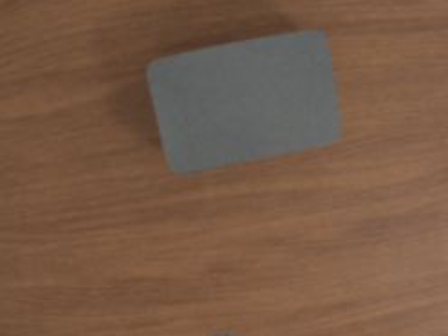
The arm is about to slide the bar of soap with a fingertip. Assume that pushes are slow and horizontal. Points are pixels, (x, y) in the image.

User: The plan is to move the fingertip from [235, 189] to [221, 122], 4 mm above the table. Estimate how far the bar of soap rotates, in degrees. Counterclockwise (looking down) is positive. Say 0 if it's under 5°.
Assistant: -19
